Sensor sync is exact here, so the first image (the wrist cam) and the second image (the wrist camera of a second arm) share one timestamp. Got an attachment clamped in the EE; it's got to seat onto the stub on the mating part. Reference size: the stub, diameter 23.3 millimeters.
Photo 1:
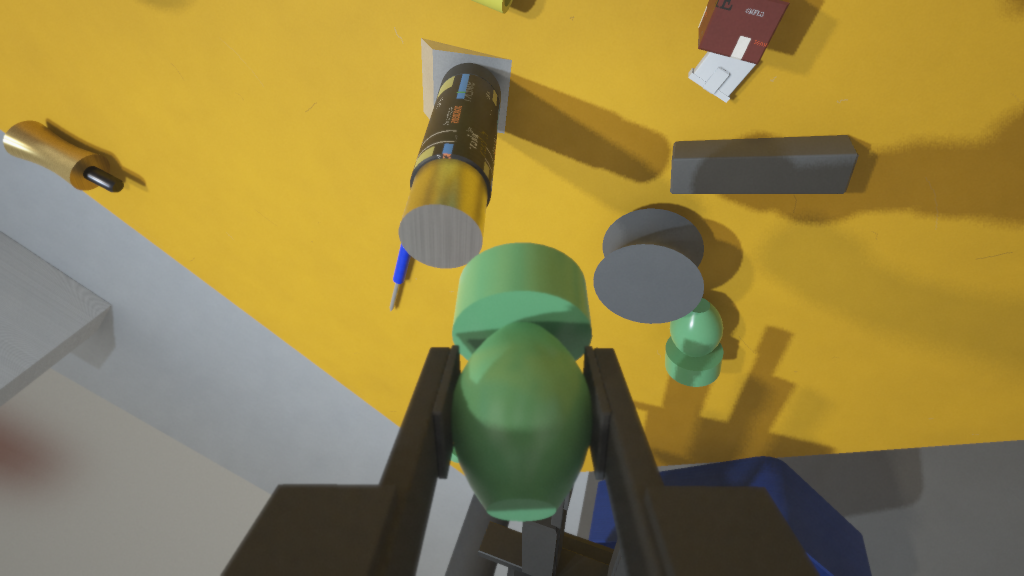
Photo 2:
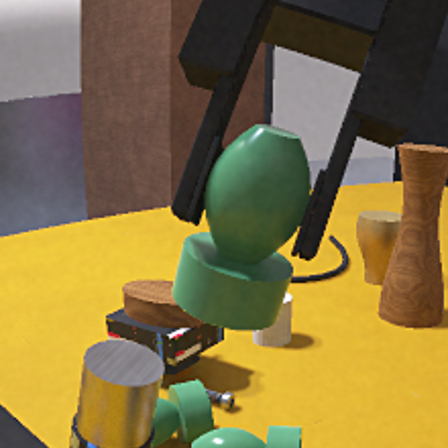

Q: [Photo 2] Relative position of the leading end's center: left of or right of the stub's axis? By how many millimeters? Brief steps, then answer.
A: Leading end at x=225, y=302, stub at x=124, y=361
Gap along the axis ≈ 24.2 mm
Pushed straight on, it lands at x=204, y=377
Its miss has a component of 82.0 px right
Scale that way ≈ 3.5 px/mm
Offset = 82.0 / 3.5 = 23.4 mm
=> Right, 23.4 mm

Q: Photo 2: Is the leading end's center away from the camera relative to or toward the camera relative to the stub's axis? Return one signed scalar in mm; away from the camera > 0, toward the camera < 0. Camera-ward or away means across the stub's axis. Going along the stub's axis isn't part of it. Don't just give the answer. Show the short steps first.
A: Photo 2: leading end at x=225, y=302, stub at x=124, y=361
Photo 1: leading end at x=522, y=289, stub at x=440, y=238
Let g be the gap along the axis, d the offset away from photo 2's camera, and s the offset to the right in photo 2
s ≈ 23.5 mm
In photo 2 it looks 20.2 mm out along the axis: 0.84 g + 0.54 d - 0.04 s = 20.2
In photo 1 it looks 7.5 mm out along the axis: 0.66 g - 0.68 d - 0.32 s = 7.5
Solving: g = 24.2 mm, d = 1.4 mm
=> 1.4

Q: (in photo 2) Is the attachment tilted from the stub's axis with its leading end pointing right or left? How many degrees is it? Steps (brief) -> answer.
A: Leading end at x=225, y=302
30 mm back along its center line: x=256, y=198
If it were straight, that would be at x=255, y=198
The difference has a component of 0.5 px right
At about 4.0 px/mm, that's 0.5 / 4.0 = 0.1 mm
Its tail end leans asin(0.1 / 30) = 0° that way
=> 0°
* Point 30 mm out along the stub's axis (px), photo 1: x=423, y=322
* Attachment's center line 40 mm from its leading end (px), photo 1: x=521, y=460
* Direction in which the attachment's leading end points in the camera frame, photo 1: [0.00, -0.72, 0.69]
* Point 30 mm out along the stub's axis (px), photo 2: x=143, y=265
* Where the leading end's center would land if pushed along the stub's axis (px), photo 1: x=522, y=224
